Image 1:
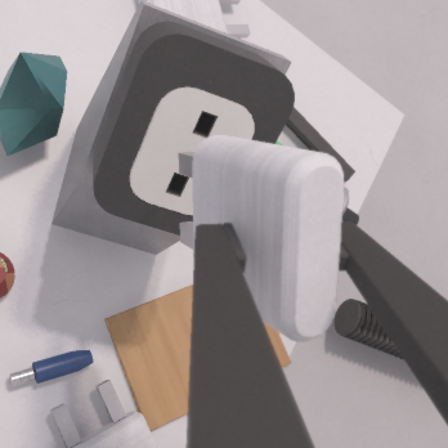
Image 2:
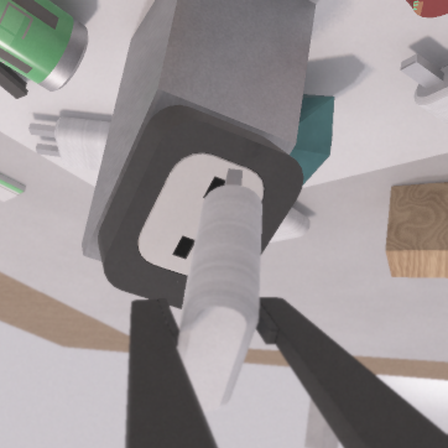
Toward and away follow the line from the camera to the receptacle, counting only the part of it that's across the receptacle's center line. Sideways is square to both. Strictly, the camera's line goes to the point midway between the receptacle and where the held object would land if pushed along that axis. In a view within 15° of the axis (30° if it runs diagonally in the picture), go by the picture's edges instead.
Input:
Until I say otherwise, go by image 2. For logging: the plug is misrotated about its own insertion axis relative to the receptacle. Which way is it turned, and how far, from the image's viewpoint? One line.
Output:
counterclockwise 20 degrees
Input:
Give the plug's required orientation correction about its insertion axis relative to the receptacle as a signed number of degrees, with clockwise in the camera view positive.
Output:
20°
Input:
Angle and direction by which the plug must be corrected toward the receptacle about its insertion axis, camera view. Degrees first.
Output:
20° clockwise
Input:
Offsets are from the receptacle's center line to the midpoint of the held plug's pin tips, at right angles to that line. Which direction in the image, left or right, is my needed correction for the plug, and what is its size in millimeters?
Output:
Left, 3 mm
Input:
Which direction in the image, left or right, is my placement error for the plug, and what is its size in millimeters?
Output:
Right, 3 mm
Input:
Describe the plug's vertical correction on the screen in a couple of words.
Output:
Move it down
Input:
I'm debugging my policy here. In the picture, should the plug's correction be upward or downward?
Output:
Downward
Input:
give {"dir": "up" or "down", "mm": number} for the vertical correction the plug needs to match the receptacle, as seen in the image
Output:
{"dir": "down", "mm": 9}
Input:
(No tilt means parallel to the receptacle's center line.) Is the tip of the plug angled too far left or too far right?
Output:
Too far right
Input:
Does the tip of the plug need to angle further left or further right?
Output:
Further left
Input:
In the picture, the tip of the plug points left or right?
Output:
right
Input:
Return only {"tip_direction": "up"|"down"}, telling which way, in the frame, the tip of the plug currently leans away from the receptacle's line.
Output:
{"tip_direction": "up"}
